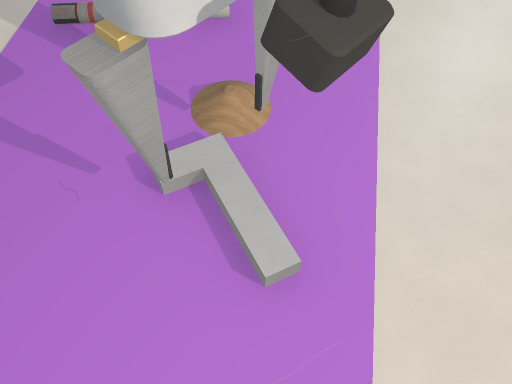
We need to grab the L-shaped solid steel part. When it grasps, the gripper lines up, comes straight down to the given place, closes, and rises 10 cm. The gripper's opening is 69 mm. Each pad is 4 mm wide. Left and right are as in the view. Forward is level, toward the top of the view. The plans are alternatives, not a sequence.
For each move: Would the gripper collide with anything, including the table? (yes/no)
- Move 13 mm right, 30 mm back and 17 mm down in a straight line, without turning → no
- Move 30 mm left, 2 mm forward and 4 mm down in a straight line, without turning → no
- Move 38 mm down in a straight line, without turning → yes
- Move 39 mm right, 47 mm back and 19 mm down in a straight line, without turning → no
